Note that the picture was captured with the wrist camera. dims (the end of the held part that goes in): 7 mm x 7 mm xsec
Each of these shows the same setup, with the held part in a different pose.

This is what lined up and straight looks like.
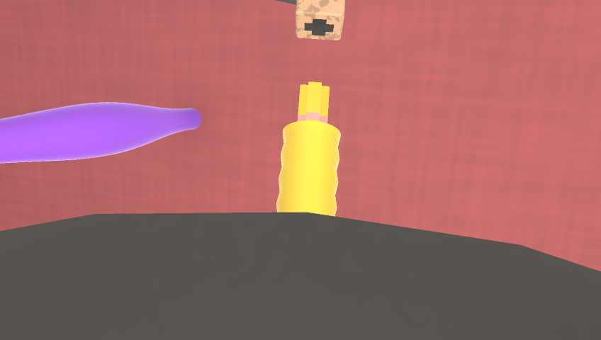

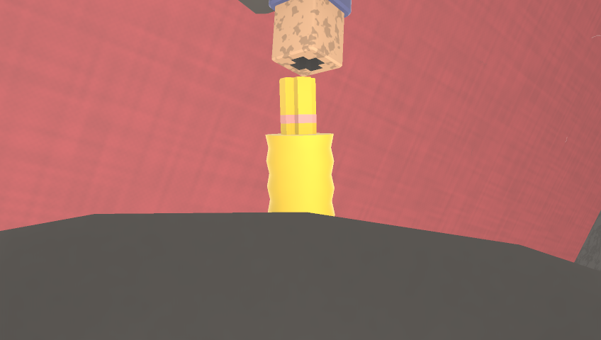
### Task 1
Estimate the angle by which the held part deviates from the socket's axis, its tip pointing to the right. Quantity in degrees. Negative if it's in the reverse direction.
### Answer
-4.5
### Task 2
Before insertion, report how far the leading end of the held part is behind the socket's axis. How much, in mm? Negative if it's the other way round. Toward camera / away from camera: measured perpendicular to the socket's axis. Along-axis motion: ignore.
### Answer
-3.6
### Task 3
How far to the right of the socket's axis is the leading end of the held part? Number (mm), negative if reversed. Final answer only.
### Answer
-2.0
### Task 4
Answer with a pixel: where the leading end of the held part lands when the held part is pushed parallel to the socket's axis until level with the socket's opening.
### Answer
(298, 56)
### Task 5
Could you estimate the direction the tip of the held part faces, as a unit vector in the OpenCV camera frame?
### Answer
[-0.02, -0.99, -0.11]

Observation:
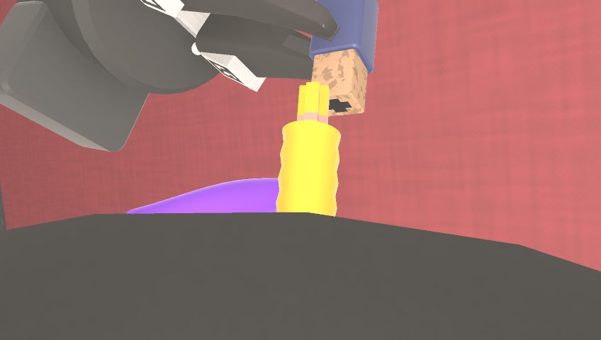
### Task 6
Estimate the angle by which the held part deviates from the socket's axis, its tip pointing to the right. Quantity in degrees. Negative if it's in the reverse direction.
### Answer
-2.9
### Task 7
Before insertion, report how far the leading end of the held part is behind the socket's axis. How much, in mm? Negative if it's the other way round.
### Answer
-10.5
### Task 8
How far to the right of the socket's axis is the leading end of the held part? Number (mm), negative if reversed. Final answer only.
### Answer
-6.1
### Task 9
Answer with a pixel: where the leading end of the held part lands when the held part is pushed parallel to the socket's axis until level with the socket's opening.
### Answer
(315, 83)
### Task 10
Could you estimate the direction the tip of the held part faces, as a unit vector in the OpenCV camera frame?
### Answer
[0.07, -0.97, 0.24]

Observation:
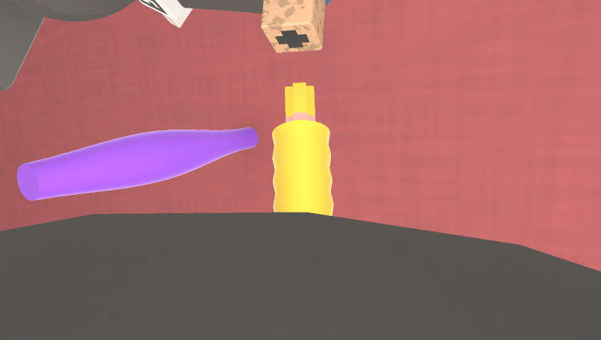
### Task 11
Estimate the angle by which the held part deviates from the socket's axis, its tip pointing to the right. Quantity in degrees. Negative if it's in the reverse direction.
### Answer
-5.9
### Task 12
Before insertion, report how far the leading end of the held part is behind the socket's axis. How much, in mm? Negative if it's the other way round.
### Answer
8.8
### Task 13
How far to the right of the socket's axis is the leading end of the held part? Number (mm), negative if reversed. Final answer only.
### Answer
2.6
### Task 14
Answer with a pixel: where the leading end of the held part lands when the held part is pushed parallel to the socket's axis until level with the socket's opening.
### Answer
(301, 59)
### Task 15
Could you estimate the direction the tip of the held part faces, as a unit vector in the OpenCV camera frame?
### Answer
[-0.03, -0.97, 0.26]

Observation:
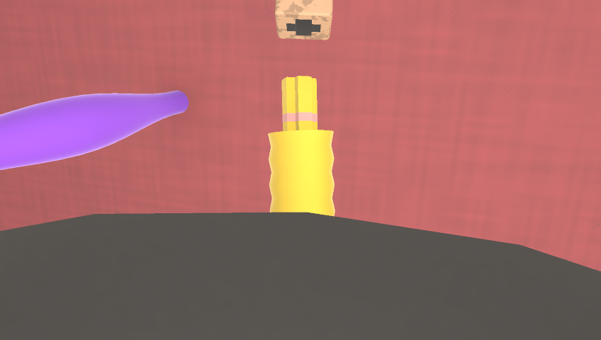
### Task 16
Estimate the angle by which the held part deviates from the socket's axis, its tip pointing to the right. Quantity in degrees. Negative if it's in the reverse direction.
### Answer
-3.6
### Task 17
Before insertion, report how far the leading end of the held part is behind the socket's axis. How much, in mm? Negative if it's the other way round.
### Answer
3.3
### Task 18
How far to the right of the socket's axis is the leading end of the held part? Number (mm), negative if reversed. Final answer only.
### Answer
-0.5
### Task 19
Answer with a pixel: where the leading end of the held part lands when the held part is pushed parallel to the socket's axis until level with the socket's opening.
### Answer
(300, 34)
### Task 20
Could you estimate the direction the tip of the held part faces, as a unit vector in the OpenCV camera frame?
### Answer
[-0.02, -1.00, -0.03]
